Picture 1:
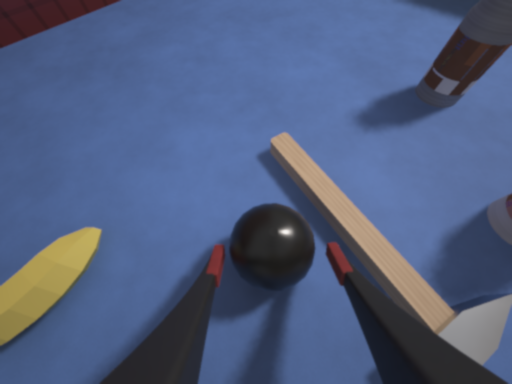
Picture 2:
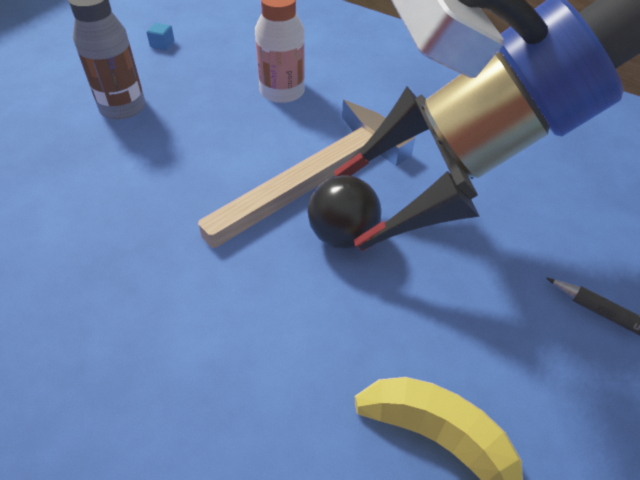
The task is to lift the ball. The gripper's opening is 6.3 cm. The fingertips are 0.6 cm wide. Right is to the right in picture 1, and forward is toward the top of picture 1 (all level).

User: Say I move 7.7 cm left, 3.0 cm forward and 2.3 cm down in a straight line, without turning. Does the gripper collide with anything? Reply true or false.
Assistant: true
